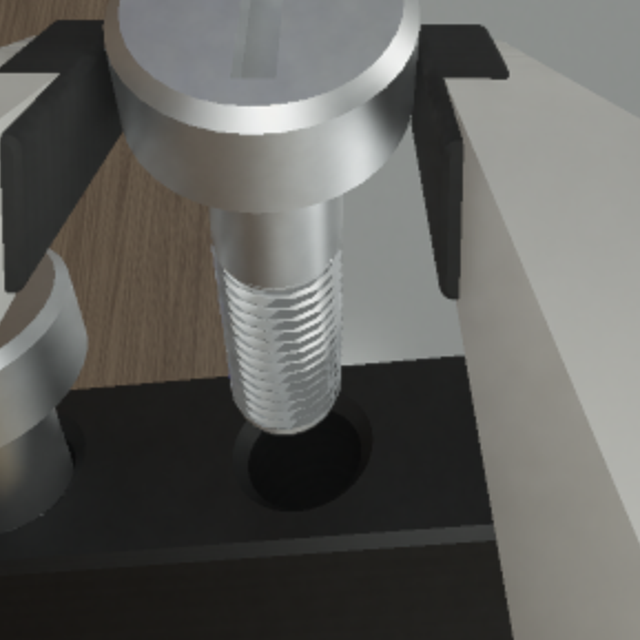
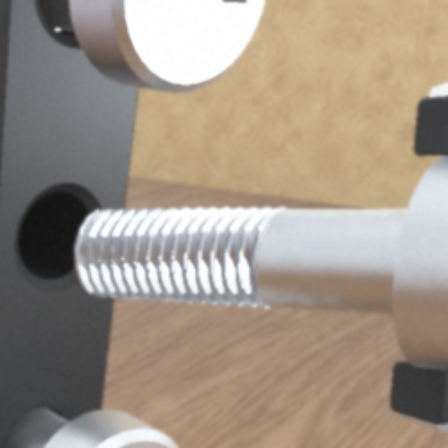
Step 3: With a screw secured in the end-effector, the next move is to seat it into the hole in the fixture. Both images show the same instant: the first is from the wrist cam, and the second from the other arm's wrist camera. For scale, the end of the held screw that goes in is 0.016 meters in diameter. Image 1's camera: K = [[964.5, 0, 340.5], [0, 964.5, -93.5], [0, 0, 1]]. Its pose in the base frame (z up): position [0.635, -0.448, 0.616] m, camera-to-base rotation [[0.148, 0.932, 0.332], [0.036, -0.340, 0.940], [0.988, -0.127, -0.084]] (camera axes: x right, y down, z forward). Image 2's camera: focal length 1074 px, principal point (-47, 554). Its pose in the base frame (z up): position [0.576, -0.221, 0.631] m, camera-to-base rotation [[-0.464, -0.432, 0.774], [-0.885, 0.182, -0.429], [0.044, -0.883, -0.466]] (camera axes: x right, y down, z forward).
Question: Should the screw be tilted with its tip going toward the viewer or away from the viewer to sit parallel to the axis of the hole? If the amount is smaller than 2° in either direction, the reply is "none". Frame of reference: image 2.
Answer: Away
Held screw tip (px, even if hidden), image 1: (286, 381)
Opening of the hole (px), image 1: (302, 445)
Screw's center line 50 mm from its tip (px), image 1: (272, 162)
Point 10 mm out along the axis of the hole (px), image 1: (291, 394)
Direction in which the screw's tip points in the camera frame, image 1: [0.00, 0.79, 0.61]
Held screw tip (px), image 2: (98, 253)
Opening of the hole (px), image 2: (60, 238)
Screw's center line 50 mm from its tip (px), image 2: (357, 261)
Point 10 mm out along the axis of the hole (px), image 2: (89, 249)
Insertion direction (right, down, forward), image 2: [-0.46, -0.43, 0.77]
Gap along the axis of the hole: 12.8 mm
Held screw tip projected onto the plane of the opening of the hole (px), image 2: (61, 239)
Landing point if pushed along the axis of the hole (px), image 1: (300, 447)
